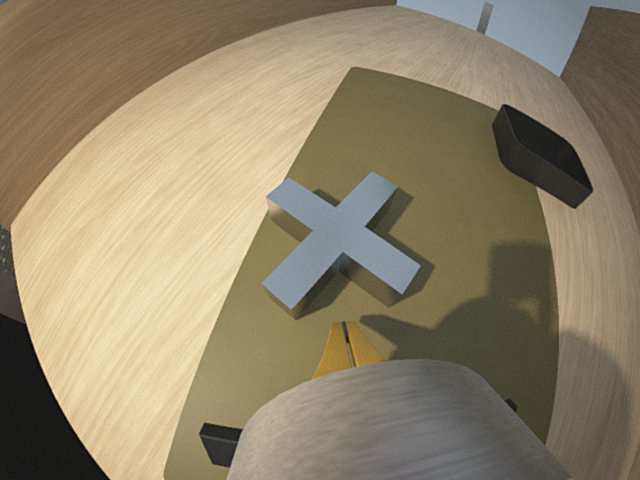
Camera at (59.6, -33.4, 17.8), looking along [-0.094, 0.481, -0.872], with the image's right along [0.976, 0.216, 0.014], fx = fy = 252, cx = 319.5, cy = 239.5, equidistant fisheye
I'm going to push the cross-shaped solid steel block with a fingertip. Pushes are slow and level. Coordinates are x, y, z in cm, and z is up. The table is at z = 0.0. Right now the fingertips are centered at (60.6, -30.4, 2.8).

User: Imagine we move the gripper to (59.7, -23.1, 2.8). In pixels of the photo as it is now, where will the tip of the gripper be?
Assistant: (349, 221)

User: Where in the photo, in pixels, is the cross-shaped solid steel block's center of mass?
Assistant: (337, 240)

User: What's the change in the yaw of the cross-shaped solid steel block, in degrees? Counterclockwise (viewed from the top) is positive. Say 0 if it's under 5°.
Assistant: 16
